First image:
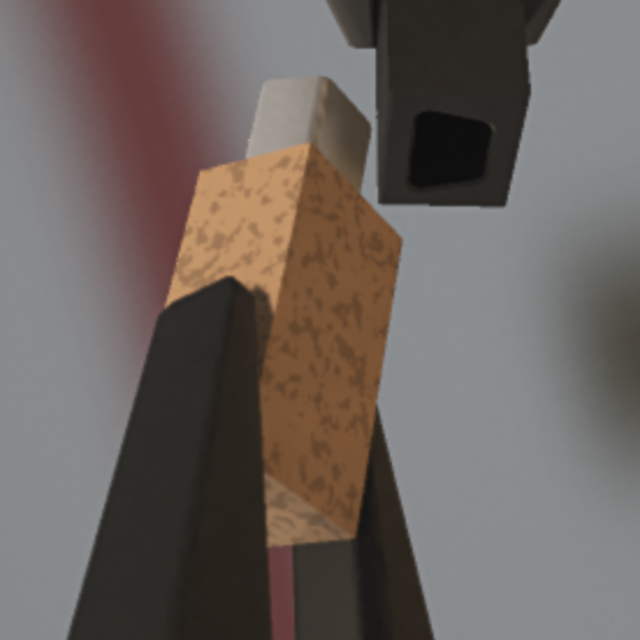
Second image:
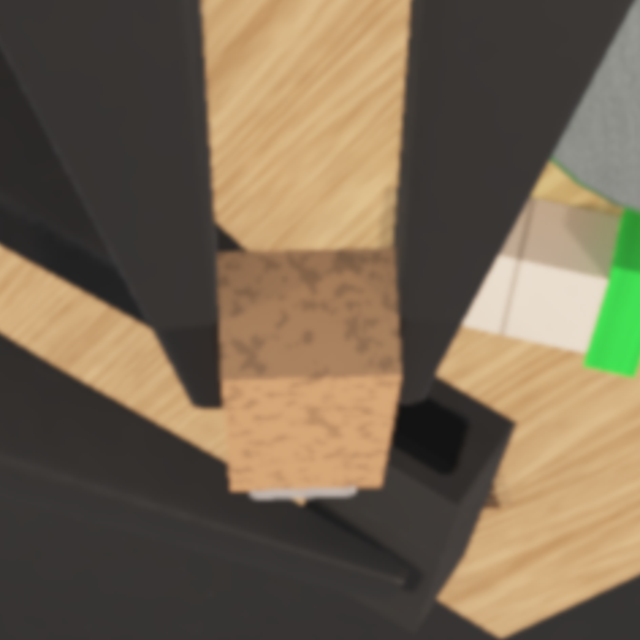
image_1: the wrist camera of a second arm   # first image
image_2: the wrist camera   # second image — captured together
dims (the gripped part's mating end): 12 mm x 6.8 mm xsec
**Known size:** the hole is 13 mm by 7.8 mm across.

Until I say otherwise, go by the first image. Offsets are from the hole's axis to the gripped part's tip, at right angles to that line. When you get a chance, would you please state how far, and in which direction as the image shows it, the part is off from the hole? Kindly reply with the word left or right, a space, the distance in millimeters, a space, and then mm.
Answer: left 12.6 mm
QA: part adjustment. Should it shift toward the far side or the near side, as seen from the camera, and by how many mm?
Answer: Far side, 8.8 mm
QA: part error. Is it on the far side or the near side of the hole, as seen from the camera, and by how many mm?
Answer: Near side, 8.8 mm
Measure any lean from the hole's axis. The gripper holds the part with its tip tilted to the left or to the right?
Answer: The tip is tilted to the right.
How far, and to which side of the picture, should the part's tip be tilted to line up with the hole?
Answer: 9° to the left
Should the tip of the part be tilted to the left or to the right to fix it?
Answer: The tip should be tilted to the left.
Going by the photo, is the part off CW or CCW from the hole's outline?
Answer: It's off 35° CCW.
